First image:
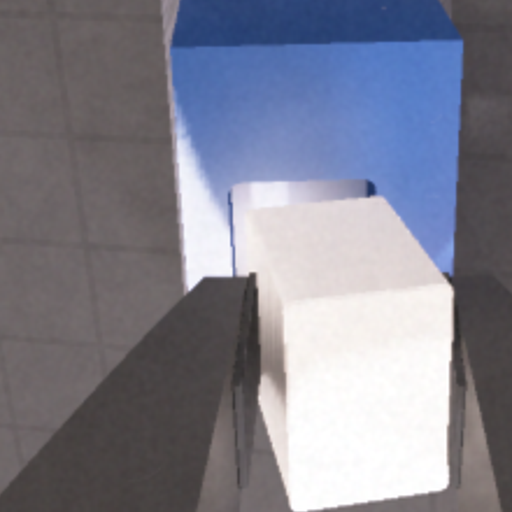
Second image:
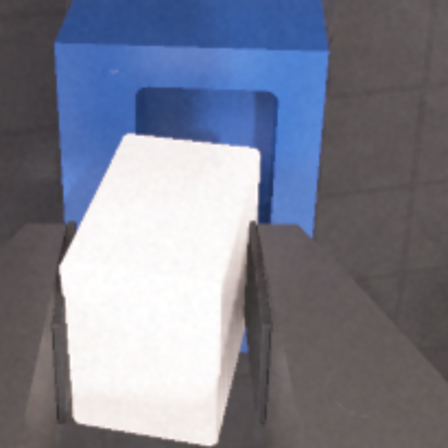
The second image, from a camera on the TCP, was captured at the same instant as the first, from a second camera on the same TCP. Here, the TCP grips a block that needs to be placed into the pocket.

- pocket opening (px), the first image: (304, 272)
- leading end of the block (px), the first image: (318, 294)
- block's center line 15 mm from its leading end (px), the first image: (343, 345)
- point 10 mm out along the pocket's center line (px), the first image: (307, 307)
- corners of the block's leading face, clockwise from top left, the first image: (244, 208), (386, 194), (386, 372), (253, 389)
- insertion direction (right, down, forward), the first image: [-0.08, -0.44, 0.89]
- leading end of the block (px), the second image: (190, 219)
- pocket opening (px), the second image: (204, 175)
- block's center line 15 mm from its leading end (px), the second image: (167, 286)
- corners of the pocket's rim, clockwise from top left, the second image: (134, 86), (279, 91), (268, 257), (137, 250)
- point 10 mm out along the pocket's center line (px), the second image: (201, 210)
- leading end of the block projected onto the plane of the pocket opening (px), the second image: (194, 184)
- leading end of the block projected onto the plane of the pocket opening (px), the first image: (314, 261)
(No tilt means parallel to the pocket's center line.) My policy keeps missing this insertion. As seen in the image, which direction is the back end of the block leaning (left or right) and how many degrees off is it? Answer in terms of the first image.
Right, 9 degrees
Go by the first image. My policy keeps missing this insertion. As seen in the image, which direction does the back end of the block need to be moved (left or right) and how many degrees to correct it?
Left, 9 degrees
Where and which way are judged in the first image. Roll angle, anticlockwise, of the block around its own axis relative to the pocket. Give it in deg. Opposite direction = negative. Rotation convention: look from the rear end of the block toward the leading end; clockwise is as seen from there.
0
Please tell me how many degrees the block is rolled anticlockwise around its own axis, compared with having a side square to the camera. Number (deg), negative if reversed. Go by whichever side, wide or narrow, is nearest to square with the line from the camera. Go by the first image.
-22
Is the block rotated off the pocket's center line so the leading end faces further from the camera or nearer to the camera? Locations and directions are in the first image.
further
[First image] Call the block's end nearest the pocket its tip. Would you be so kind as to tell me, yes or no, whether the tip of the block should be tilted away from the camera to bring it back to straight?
No
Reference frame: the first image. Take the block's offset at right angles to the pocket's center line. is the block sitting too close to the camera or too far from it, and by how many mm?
too close to the camera, 2 mm
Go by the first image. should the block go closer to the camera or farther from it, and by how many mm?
farther from the camera, 2 mm
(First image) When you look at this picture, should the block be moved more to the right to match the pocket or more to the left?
left
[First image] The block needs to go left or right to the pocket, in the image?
Left
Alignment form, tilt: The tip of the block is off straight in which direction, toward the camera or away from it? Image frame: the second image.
The tip is off straight by 5° toward the camera.
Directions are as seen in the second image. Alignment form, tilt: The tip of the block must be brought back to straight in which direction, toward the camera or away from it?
The tip must be brought back 5° away from the camera.
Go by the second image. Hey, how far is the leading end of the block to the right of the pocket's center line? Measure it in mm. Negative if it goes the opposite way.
-1
